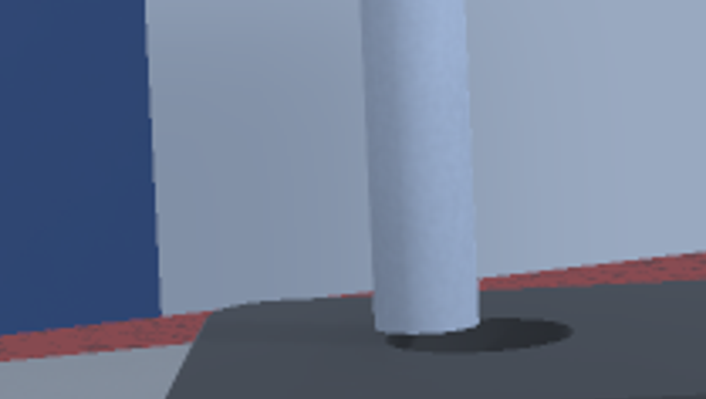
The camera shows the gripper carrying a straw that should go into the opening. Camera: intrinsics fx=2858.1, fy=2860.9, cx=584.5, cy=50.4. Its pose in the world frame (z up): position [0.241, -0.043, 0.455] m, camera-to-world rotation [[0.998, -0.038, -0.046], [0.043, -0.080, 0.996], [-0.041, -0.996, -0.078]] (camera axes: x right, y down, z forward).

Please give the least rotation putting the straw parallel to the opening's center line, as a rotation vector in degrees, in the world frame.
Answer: [0, 0, 0]
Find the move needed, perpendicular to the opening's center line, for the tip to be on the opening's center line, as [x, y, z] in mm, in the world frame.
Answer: [4.3, -0.1, 0.0]
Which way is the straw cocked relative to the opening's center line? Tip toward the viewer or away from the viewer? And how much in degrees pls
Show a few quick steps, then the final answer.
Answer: If it were straight, the straw would be seen about 80° from end-on
It's seen about 80° from end-on
Its back end leans 80 - 80 = 0°
=> 0°
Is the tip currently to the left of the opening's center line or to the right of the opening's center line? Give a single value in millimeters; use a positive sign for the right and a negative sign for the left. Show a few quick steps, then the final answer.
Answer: Tip at x=426, y=324, opening at x=479, y=335
Gap along the axis ≈ 1.0 mm
Pushed straight in, it lands at x=427, y=336
Its miss has a component of 52.0 px to the left
Scale that way ≈ 12.07 px/mm
Offset = 52.0 / 12.07 = 4.3 mm
=> -4.3
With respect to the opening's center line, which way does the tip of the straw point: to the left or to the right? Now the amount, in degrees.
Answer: 0°
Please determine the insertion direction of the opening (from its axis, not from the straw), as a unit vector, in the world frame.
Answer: [0.00, 0.00, -1.00]
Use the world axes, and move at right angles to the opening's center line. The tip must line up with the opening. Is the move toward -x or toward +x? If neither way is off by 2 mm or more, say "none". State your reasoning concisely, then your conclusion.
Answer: Move to the right ≈ 4.3 mm, along [1.00, 0.10, 0.00]
Move away from the viewer ≈ -0.5 mm, along [-0.10, 1.00, 0.00]
x: 4.3 × 1.0 + -0.5 × -0.1 = 4.4 mm
=> +x
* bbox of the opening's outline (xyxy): [384, 318, 574, 352]
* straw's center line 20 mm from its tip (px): x=415, y=84
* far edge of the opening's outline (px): x=477, y=319
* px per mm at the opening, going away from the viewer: 2.1
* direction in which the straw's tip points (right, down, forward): [0.04, 1.00, 0.08]
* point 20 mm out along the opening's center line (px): x=468, y=94
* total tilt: 0°
